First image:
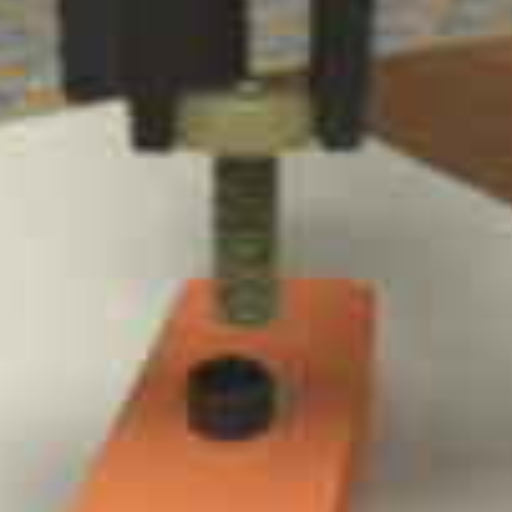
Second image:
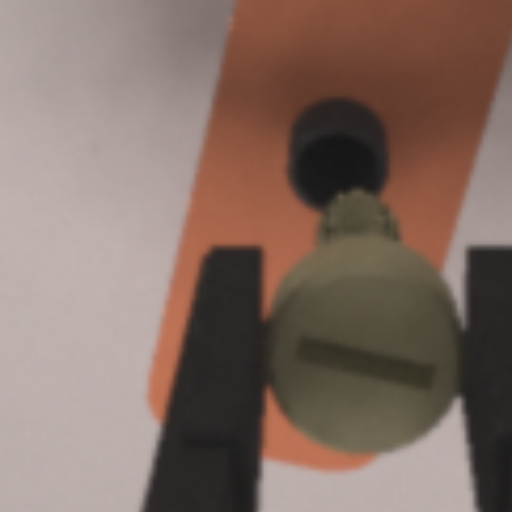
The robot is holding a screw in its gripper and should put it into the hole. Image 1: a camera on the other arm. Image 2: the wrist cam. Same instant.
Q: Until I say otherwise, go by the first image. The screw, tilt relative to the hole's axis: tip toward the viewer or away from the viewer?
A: Toward
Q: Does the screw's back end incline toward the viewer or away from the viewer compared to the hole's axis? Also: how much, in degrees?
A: 11° away
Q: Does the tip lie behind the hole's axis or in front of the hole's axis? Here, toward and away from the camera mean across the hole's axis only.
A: In front
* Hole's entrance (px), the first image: (229, 374)
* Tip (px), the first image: (246, 323)
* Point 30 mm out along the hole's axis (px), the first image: (226, 215)
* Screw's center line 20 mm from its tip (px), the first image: (245, 206)
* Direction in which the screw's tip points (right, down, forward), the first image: [0.02, 0.95, 0.30]
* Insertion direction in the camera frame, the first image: [0.03, 0.88, 0.48]
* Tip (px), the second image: (357, 232)
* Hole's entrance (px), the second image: (337, 172)
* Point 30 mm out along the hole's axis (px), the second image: (335, 293)
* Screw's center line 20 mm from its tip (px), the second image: (361, 292)
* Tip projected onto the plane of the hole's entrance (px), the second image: (357, 189)
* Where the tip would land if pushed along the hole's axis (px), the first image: (246, 382)
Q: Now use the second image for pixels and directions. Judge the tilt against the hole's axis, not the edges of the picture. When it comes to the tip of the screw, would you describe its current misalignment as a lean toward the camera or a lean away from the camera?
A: Away
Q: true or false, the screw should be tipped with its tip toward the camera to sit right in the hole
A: true
